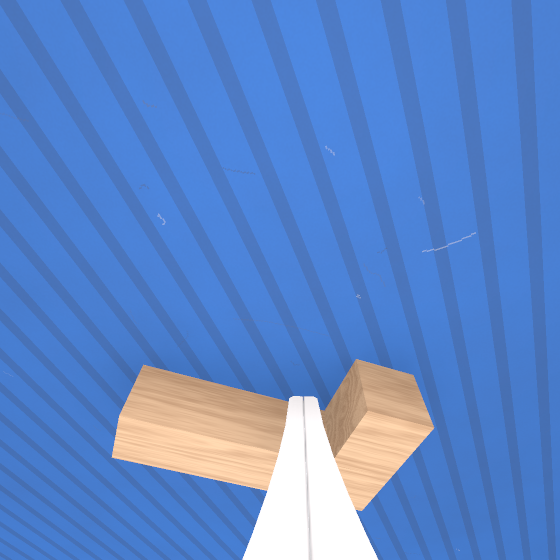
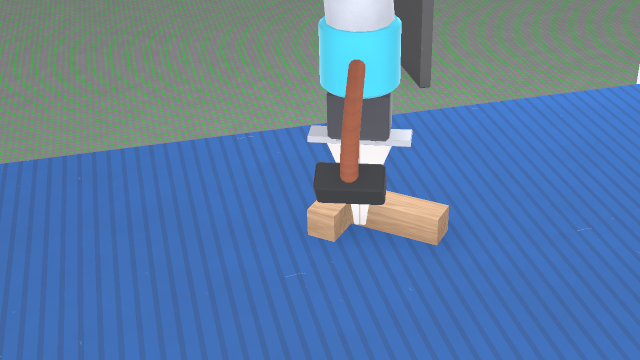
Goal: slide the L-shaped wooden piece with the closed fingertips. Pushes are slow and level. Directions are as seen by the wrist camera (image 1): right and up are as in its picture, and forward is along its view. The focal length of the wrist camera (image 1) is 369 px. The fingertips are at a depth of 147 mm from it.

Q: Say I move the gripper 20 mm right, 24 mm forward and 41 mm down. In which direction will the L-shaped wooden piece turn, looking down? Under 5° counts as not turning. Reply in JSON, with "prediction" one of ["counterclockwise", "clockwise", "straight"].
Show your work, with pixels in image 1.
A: The push goes from [302, 401] to [343, 472].
In image 1, it goes mostly down.
The center of mass is at [281, 434]. Projected to the push's height, it's at [281, 447].
The push's line passes right of the center of mass.
Pushing down, right of the center of mass, turns it clockwise.
Answer: {"prediction": "clockwise"}

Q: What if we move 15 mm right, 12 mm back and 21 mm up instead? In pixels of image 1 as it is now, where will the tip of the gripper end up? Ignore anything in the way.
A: [345, 354]

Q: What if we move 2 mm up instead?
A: [302, 395]

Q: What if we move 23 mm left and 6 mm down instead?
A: [245, 415]

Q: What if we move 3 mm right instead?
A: [310, 401]

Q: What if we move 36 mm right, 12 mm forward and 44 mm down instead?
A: [384, 493]

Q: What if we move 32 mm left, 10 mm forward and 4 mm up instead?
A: [227, 384]

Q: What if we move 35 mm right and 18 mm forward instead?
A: [378, 388]
